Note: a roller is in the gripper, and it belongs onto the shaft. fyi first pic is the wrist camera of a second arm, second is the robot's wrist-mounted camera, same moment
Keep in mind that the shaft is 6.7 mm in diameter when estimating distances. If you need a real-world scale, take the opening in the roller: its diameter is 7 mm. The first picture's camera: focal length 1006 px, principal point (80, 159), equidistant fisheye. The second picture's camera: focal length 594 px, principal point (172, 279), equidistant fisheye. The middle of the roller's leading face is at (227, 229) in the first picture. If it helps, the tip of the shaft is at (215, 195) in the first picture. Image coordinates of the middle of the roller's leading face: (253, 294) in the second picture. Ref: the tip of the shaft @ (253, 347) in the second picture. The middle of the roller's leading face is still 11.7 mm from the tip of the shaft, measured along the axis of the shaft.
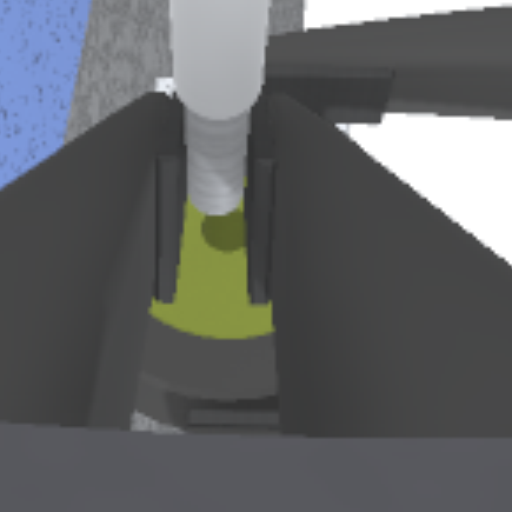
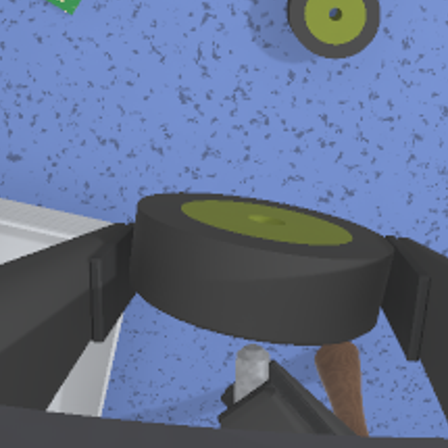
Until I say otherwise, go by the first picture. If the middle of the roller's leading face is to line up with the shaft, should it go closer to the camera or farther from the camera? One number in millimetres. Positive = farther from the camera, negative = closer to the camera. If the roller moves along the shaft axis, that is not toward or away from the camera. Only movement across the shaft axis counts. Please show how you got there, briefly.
The first picture: leading end at (227, 229), shaft at (215, 195)
The second picture: leading end at (253, 294), shaft at (253, 347)
Let g be the gap along the axis, d the offset away from the first picture's camera, and s the offset to the right in the first picture
s ≈ 1.7 mm
In the first picture it looks 4.4 mm out along the axis: 0.41 g - 0.91 d + 0.02 s = 4.4
In the second picture it looks 10.0 mm out along the axis: 0.92 g - 0.4 s = 10.0
Solving: g = 11.6 mm, d = 0.4 mm
Answer: -0.4
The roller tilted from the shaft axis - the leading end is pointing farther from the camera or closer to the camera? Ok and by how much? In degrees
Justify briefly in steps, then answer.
Leading end at (227, 229)
10 mm back along its center line: (224, 264)
If it were straight, that would be at (225, 255)
The difference has a component of 8.9 px closer to the camera
At about 6.62 px/mm, that's 8.9 / 6.62 = 1.3 mm
Its rear end leans asin(1.3 / 10) = 7° that way, so its leading end points farther from the camera
Answer: 7° farther
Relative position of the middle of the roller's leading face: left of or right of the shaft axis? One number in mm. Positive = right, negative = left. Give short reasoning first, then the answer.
Leading end at (227, 229), shaft at (215, 195)
Gap along the axis ≈ 11.7 mm
Pushed straight on, it lands at (229, 192)
Its miss has a component of 14.2 px right
Scale that way ≈ 8.18 px/mm
Offset = 14.2 / 8.18 = 1.7 mm
Answer: +1.7
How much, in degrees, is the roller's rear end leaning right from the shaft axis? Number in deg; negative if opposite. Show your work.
Leading end at (227, 229)
10 mm back along its center line: (224, 264)
If it were straight, that would be at (225, 255)
The difference has a component of 0.7 px left
At about 7.05 px/mm, that's 0.7 / 7.05 = 0.1 mm
Its rear end leans asin(0.1 / 10) = 1° that way, so its leading end points right
Answer: -1
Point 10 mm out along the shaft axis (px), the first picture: (214, 226)
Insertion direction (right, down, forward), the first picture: [-0.11, -0.44, -0.89]
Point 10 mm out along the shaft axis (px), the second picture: (255, 300)
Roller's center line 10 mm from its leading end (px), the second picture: (263, 243)
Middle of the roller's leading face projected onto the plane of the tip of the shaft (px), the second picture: (251, 351)
